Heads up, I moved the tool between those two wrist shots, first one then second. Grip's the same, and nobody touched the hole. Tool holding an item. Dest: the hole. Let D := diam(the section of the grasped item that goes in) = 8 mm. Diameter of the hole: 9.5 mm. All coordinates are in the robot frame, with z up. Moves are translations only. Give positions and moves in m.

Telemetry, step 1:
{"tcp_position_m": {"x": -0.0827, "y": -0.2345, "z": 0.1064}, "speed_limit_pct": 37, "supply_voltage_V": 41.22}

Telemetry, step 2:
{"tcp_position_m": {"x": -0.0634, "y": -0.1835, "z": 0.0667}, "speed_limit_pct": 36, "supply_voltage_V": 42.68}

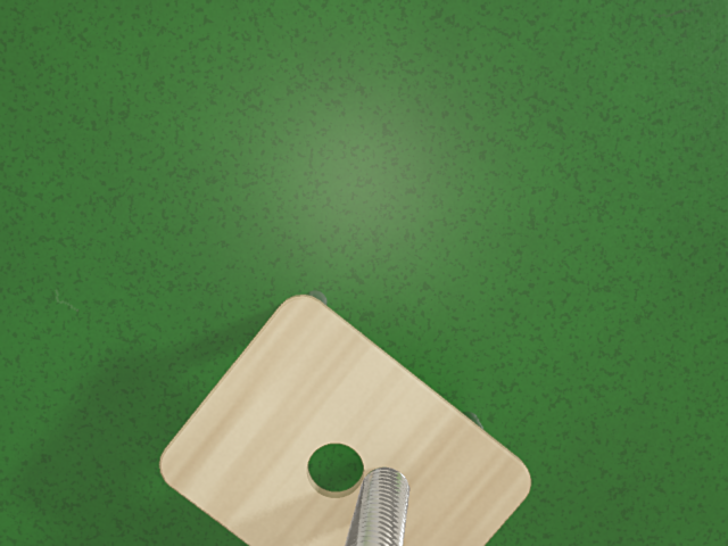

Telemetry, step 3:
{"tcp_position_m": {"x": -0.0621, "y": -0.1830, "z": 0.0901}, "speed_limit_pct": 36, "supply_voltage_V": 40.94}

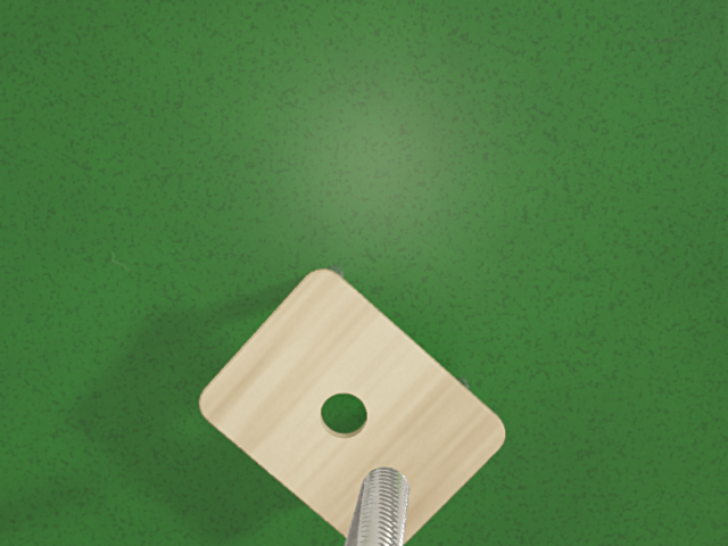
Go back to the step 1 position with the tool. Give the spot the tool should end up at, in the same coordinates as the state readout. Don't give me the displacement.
{"x": -0.0827, "y": -0.2345, "z": 0.1064}
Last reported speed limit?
36%
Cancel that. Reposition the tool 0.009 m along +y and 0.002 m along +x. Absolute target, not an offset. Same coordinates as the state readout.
{"x": -0.0601, "y": -0.1740, "z": 0.0901}
